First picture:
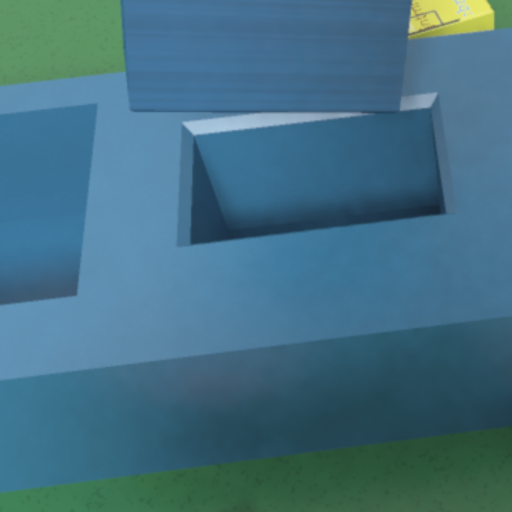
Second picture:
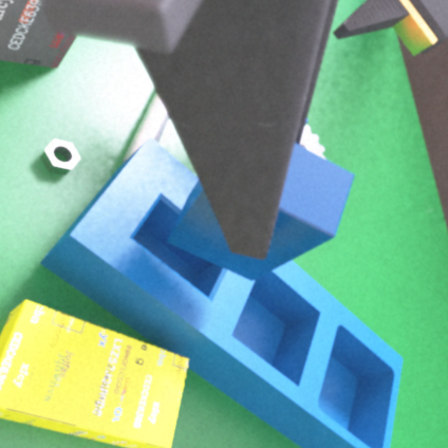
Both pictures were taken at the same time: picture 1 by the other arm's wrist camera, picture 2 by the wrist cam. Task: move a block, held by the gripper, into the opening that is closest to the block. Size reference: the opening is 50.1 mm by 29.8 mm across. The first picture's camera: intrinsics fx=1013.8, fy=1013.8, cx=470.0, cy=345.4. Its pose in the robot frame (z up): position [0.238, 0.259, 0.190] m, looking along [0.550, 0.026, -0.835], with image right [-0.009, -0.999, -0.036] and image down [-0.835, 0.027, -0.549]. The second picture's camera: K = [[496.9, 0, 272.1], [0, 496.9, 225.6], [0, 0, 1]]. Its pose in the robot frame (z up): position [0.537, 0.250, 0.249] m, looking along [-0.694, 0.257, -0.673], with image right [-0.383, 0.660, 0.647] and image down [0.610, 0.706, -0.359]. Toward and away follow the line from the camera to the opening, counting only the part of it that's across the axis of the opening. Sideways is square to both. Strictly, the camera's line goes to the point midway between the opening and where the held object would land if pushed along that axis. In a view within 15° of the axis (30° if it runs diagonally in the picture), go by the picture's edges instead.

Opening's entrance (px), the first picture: [313, 165]
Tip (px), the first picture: [259, 82]
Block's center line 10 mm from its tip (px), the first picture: [261, 28]
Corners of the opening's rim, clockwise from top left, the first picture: [191, 127], [429, 100], [445, 206], [187, 237]
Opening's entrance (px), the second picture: [186, 246]
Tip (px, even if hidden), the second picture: [219, 239]
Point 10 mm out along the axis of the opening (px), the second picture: [196, 240]
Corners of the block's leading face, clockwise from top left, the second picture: [188, 198], [267, 236], [251, 279], [168, 241]
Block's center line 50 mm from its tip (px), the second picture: [251, 209]
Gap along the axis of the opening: 23 mm
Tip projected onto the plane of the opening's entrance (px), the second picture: [194, 253]
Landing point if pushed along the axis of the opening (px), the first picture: [283, 169]
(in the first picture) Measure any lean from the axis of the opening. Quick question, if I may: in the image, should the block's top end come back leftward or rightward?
It should come back 15° leftward.
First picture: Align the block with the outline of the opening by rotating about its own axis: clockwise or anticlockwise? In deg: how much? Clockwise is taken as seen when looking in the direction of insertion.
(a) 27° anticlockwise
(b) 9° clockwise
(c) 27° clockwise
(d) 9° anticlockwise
b
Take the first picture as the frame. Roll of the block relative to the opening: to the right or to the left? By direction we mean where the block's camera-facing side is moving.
Right
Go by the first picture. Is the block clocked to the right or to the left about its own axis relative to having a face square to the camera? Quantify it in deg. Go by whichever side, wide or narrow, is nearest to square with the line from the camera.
Right, 8°
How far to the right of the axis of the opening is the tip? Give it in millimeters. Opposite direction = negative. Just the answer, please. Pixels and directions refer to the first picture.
-6
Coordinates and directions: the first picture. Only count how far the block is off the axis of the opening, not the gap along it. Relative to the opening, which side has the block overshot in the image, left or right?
Left
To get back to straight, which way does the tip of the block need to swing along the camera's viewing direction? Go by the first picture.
Away from the camera
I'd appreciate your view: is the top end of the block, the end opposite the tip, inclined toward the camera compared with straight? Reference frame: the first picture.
No
